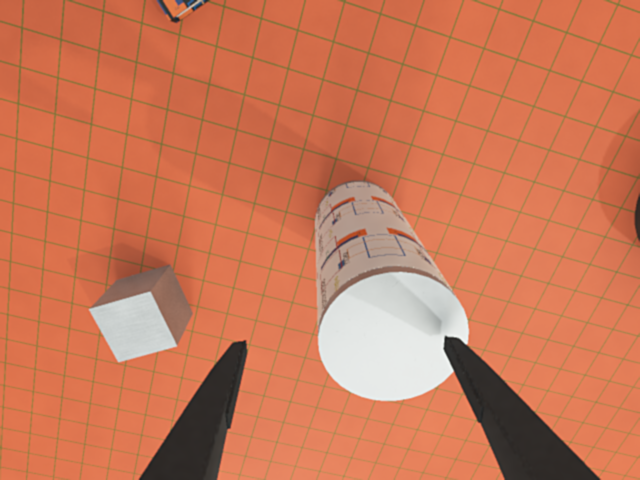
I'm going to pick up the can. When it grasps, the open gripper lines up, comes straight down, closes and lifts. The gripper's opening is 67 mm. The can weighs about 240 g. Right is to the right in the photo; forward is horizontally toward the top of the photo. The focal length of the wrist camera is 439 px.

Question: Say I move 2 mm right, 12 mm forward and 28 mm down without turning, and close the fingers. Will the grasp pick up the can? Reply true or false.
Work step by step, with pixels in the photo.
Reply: Open fingertips: (260, 278) and (431, 274)
Their height above the table: 111 mm
Way in: a finger hits the can at (452, 296).
Answer: false
